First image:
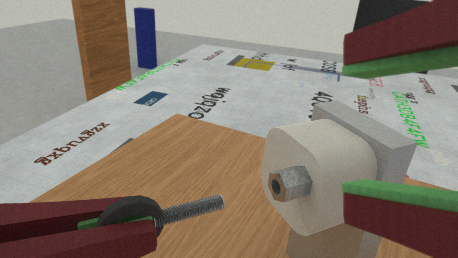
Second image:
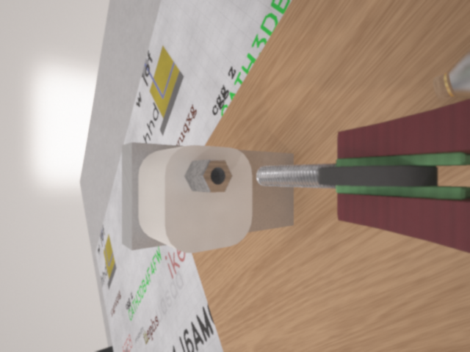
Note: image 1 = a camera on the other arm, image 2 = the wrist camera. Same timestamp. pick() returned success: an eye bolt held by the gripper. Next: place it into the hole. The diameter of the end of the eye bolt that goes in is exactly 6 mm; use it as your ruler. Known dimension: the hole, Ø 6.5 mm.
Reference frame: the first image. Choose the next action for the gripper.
It's lined up and straight, so push it straight in.
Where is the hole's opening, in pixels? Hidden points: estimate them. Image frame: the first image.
(275, 186)
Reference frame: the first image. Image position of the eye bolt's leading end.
(221, 201)
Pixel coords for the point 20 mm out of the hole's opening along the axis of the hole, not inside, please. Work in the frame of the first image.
(231, 198)
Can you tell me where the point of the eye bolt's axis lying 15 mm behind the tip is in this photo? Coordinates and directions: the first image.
(183, 211)
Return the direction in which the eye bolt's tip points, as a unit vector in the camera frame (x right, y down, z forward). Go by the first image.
[0.90, -0.15, 0.41]
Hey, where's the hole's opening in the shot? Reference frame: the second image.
(218, 175)
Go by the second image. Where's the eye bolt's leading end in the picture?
(263, 175)
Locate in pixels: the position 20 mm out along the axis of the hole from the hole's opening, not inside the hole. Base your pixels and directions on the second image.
(254, 175)
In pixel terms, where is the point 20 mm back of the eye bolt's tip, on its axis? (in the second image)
(320, 175)
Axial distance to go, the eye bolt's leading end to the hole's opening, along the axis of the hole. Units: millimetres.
24.1 mm
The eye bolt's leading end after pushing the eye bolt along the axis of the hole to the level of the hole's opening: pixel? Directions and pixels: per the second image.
(218, 175)
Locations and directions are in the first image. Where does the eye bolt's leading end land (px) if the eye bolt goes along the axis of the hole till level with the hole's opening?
(275, 186)
